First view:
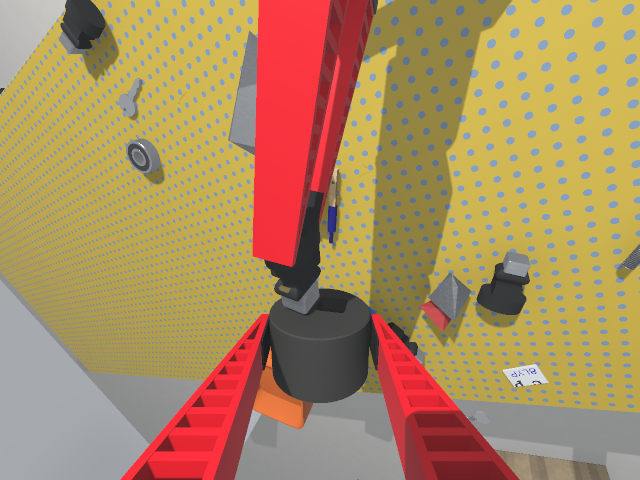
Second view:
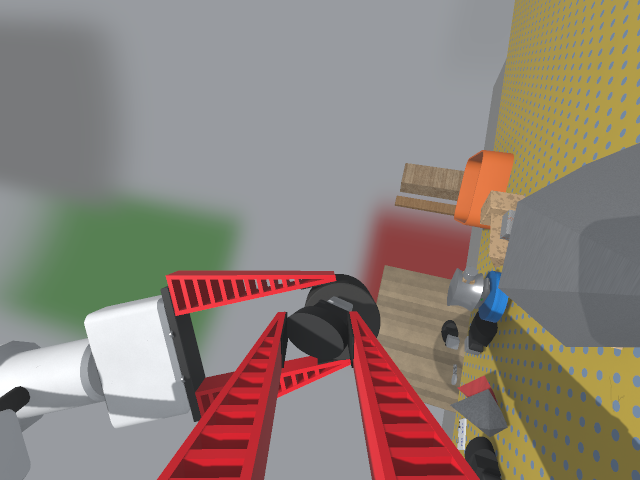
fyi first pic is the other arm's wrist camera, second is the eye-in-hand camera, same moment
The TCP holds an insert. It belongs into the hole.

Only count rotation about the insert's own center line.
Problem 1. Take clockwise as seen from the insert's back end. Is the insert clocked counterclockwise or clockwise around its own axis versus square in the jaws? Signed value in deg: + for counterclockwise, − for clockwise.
-19
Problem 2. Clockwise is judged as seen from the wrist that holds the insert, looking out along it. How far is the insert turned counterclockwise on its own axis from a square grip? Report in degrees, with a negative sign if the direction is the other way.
-19
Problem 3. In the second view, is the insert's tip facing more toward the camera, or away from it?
away
